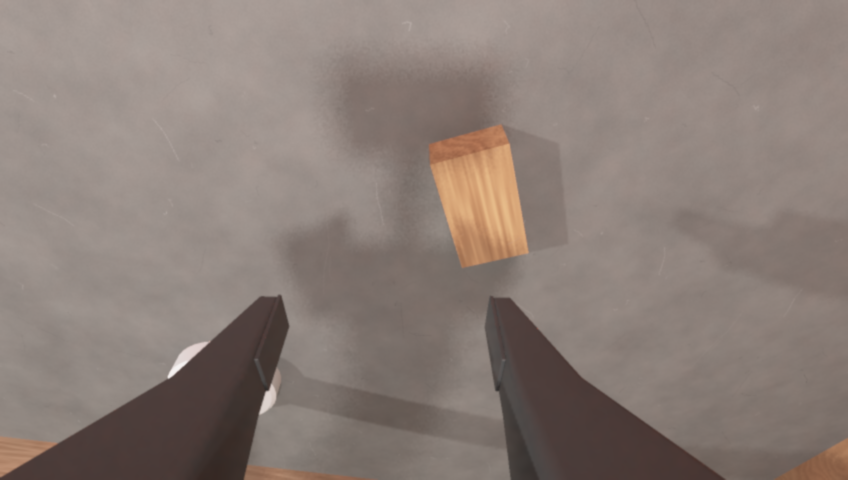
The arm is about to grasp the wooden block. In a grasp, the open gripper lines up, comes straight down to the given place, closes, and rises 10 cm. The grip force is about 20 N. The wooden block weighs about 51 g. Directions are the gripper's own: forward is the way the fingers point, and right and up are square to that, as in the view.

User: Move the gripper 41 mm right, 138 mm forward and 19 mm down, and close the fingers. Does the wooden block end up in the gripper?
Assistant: Yes

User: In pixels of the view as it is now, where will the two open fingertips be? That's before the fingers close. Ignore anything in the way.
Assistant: [425, 152] and [522, 153]

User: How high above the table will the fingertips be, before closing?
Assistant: 11 mm
